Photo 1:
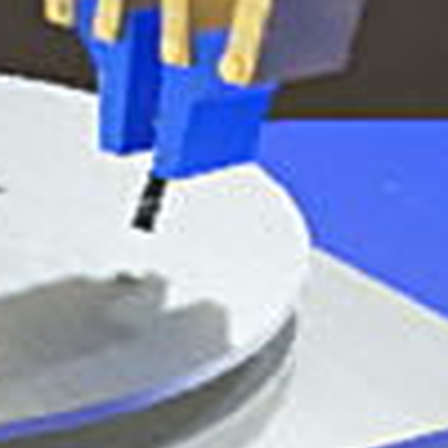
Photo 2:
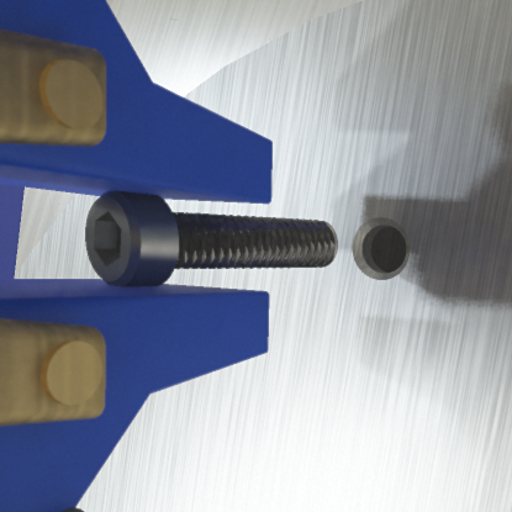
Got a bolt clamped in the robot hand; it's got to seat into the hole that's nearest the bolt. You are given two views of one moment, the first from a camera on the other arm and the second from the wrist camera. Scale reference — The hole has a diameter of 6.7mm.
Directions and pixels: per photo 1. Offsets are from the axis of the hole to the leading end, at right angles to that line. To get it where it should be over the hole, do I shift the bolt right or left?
left
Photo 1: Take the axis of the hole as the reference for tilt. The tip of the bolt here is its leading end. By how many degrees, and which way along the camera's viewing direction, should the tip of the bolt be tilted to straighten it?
15° away from the camera
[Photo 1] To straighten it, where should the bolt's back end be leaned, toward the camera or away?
It should be leaned toward the camera.
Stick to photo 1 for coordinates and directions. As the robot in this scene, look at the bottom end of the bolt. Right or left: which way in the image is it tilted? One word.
left
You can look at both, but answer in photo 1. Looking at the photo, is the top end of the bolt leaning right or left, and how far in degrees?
Right, 12°
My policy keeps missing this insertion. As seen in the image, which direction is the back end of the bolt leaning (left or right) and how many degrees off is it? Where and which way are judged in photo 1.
Right, 12 degrees
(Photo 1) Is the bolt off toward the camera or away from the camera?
away from the camera
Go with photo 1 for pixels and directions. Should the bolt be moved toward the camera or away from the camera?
toward the camera
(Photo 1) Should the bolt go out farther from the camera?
No
